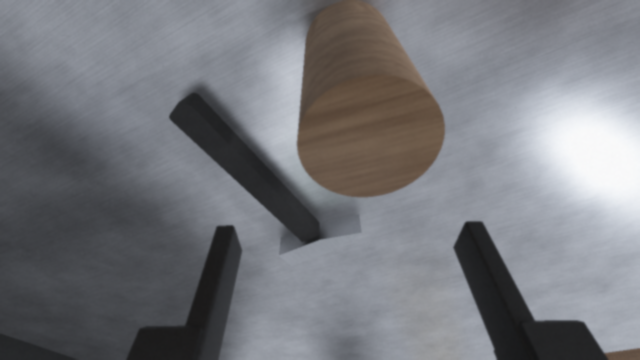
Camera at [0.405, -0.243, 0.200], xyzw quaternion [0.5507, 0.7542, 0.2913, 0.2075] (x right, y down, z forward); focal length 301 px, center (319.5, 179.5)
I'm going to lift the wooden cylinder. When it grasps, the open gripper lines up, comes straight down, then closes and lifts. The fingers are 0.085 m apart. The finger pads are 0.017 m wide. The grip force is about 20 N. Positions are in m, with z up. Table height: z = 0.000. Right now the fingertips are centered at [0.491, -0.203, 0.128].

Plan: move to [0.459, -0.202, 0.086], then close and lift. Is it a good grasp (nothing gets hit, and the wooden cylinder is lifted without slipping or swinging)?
Yes.
